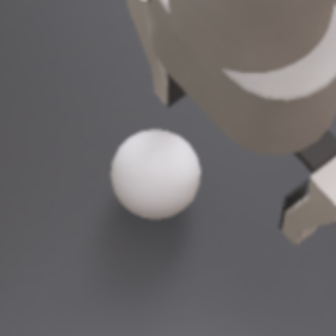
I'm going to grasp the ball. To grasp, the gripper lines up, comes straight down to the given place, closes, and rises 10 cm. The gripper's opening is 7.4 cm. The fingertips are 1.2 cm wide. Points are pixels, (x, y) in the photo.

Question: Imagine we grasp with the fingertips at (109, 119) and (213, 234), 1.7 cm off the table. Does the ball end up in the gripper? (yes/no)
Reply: yes
